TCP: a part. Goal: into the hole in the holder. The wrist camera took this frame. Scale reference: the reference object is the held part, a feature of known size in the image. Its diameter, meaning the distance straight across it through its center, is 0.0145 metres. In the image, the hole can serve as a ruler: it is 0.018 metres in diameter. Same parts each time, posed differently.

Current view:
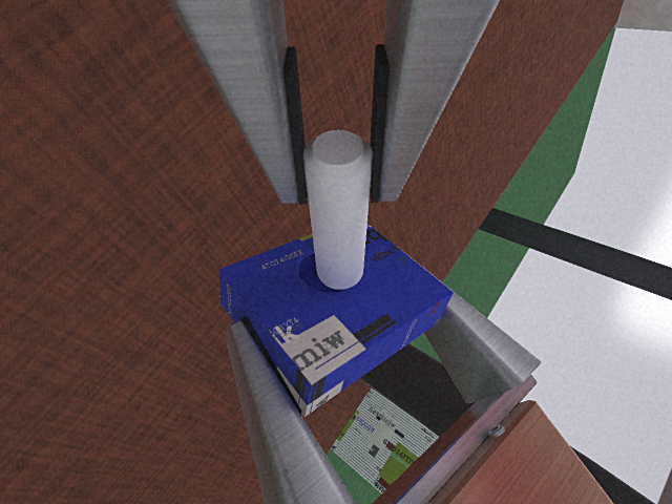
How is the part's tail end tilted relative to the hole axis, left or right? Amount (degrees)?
7 degrees left
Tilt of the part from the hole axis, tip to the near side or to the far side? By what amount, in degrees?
17 degrees to the far side
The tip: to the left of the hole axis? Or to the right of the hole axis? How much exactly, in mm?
4.5 mm right
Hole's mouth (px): (326, 269)
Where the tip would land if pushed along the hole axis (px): (339, 276)

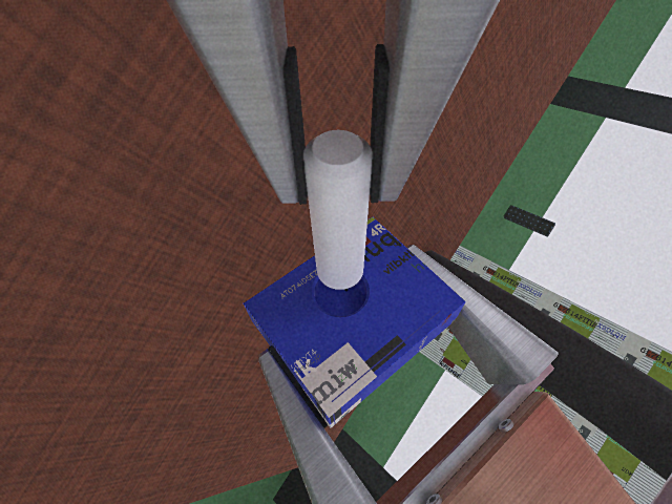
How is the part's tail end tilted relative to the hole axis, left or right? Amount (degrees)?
0 degrees
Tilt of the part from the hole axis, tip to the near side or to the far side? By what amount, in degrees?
0 degrees
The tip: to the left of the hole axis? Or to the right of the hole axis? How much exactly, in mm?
0.0 mm
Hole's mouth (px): (340, 290)
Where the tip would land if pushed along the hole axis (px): (340, 290)

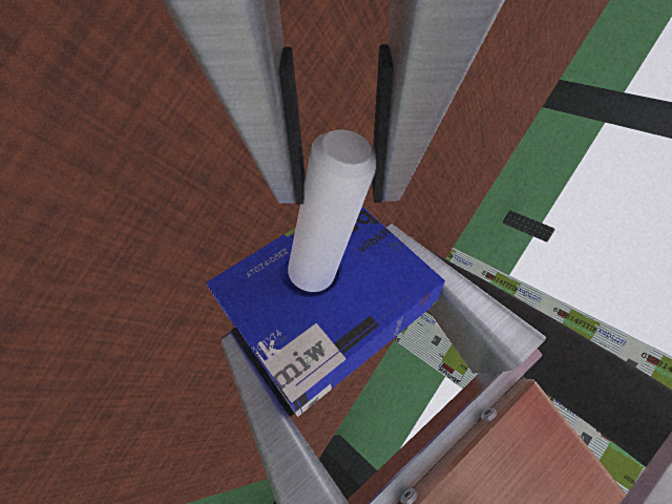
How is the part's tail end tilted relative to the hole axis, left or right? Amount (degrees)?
13 degrees right
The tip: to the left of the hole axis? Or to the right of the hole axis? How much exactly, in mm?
0.4 mm left
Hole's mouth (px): (311, 269)
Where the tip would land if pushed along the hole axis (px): (310, 276)

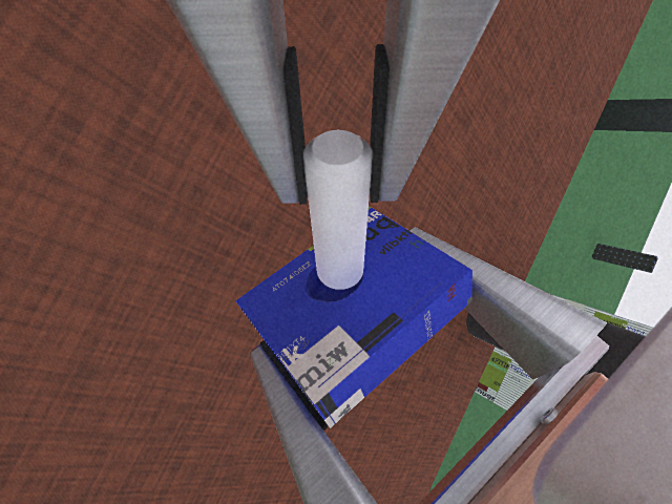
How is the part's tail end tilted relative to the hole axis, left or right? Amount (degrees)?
9 degrees right
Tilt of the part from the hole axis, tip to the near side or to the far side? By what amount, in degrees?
14 degrees to the far side
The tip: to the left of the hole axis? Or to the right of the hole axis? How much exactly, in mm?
2.6 mm right
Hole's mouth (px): (333, 276)
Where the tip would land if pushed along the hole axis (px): (341, 275)

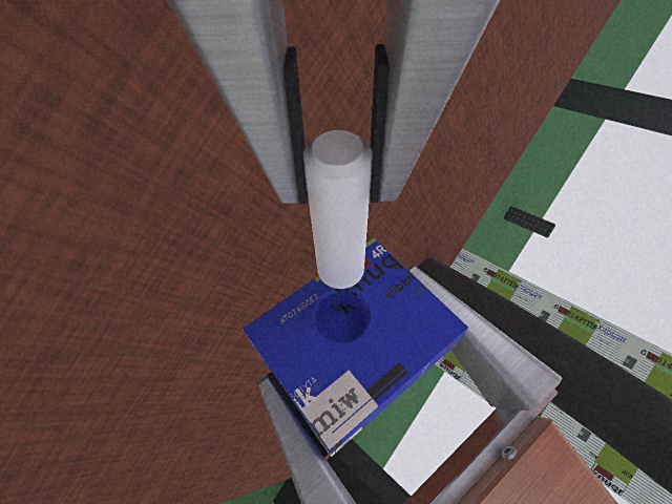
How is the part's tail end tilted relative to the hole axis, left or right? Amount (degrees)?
0 degrees
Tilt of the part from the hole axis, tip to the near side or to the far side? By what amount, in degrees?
0 degrees
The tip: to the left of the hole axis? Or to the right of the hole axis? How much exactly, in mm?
0.1 mm right
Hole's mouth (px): (341, 315)
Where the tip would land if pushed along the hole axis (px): (341, 293)

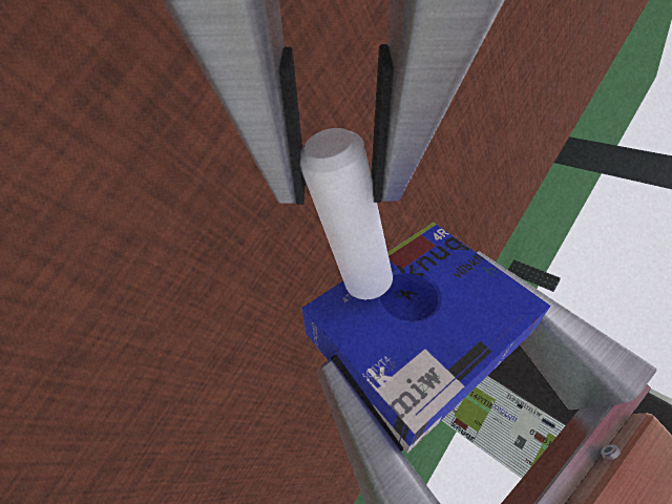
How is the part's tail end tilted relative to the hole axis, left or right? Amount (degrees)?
12 degrees left
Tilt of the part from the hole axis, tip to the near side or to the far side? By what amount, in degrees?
3 degrees to the far side
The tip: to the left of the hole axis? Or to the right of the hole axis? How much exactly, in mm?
12.3 mm left
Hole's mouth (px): (408, 294)
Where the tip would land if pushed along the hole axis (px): (369, 289)

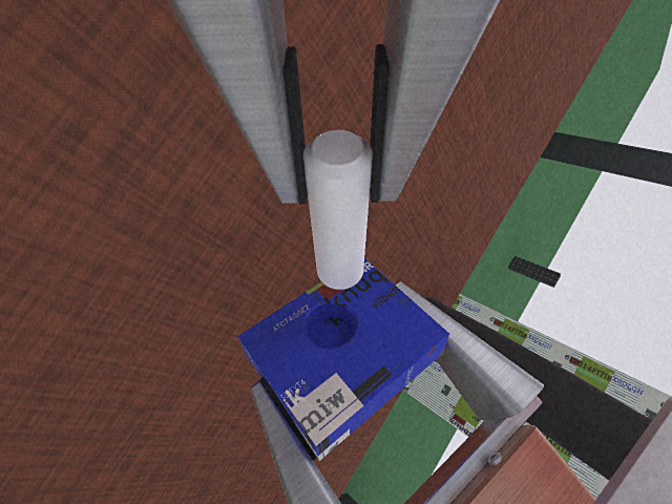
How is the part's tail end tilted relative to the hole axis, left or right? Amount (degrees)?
0 degrees
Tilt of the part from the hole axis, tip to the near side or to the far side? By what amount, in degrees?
8 degrees to the far side
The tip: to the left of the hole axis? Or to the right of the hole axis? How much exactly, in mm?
4.4 mm right
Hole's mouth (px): (330, 323)
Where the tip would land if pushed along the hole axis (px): (341, 315)

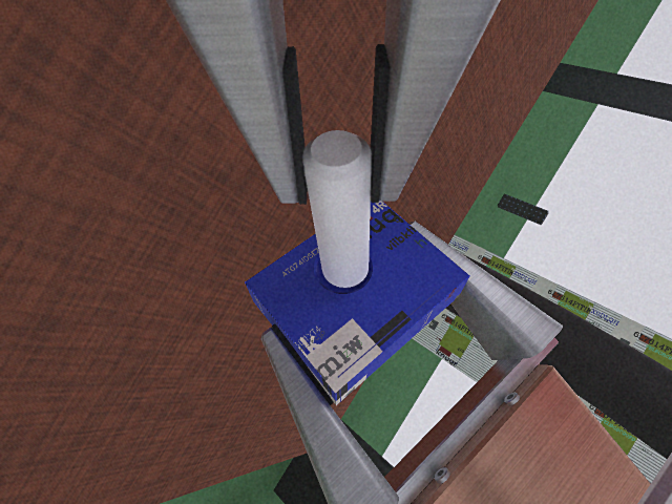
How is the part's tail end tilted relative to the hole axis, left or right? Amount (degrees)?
2 degrees left
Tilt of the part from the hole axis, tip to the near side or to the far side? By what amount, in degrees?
0 degrees
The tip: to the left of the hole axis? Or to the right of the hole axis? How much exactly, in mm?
0.8 mm right
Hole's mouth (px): (343, 267)
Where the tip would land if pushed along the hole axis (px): (345, 279)
